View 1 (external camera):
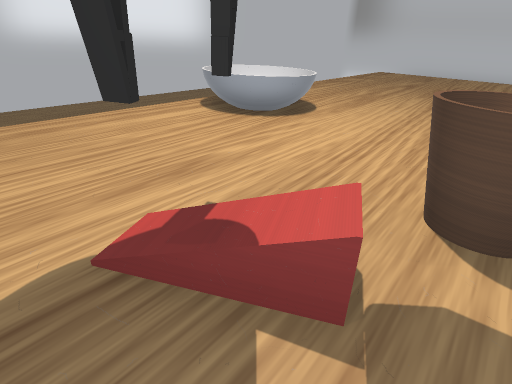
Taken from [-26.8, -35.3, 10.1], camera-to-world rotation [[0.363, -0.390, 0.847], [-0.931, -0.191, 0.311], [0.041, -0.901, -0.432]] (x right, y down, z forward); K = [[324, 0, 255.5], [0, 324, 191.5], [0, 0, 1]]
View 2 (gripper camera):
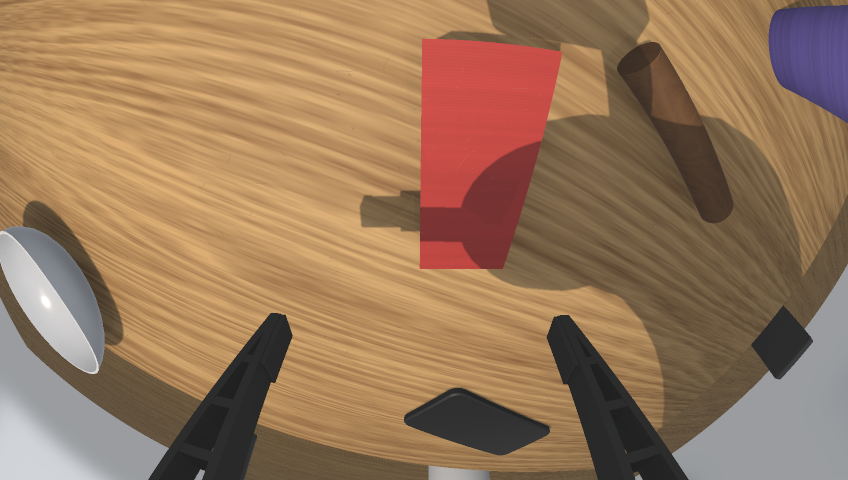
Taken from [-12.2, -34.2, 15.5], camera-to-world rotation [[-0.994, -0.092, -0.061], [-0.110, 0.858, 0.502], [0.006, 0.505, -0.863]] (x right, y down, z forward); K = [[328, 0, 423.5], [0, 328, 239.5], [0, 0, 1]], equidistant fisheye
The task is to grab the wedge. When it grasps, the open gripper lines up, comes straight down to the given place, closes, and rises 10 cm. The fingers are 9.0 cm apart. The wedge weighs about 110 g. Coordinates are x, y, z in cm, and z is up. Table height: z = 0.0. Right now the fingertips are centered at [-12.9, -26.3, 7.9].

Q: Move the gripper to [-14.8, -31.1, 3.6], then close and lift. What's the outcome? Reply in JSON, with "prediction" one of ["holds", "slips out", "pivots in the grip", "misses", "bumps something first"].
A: {"prediction": "misses"}

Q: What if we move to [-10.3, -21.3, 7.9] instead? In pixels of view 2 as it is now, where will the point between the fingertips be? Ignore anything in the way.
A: [346, 401]

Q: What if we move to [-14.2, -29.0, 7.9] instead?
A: [473, 267]
